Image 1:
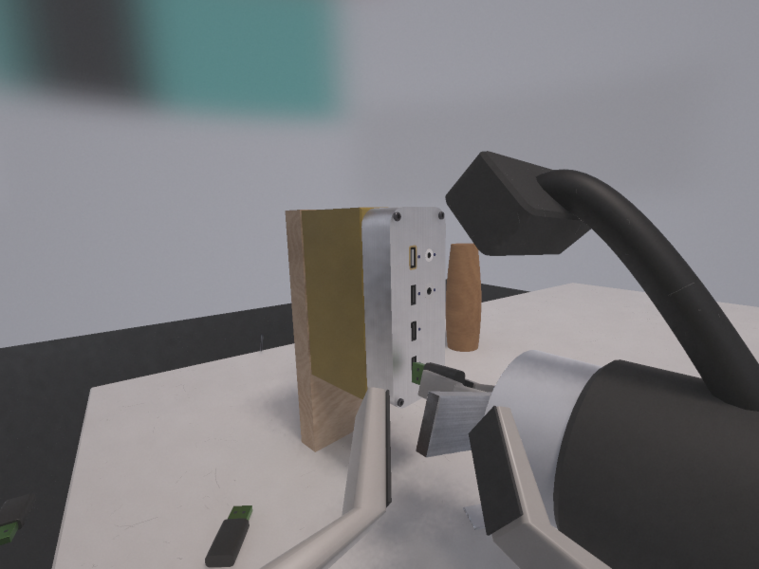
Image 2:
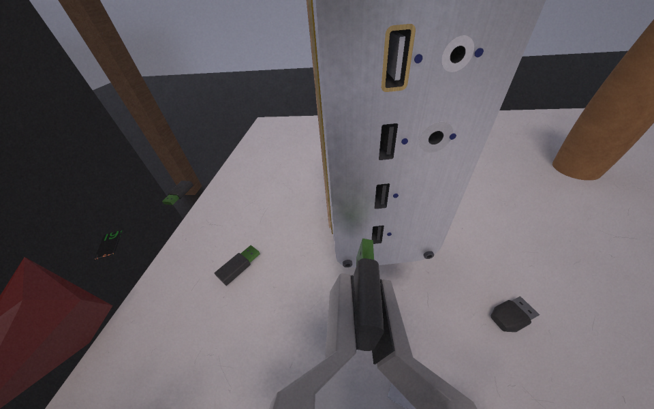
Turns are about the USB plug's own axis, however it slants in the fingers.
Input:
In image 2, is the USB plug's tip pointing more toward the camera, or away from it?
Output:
Away
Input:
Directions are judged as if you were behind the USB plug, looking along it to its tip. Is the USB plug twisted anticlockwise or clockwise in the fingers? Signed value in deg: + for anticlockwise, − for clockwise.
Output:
7
